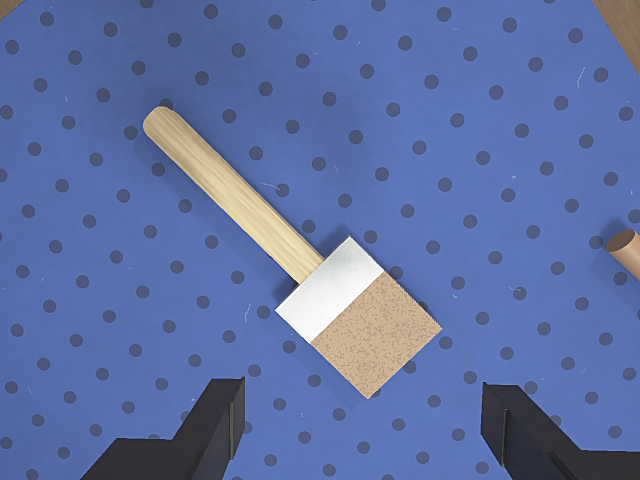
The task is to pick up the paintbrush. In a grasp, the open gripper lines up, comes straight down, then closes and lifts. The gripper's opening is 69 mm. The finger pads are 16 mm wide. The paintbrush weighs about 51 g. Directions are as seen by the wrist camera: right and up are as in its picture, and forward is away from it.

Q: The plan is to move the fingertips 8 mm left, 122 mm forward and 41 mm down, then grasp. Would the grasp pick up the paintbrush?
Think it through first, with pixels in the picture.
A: Open fingertips: (266, 396) and (388, 399)
Their height above the table: 5 mm
Way in: clear.
The fingers overlap it by 7 mm from their tips.
They only catch its edge, so the first finger pushes it aside.
Answer: No.

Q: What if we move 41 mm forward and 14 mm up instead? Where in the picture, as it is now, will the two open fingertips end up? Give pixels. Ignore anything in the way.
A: (263, 326) and (442, 330)

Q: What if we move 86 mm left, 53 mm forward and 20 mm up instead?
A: (59, 308) and (225, 311)

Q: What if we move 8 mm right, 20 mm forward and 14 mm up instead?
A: (277, 340) and (482, 344)

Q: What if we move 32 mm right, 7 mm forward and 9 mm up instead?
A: (350, 365) and (576, 369)
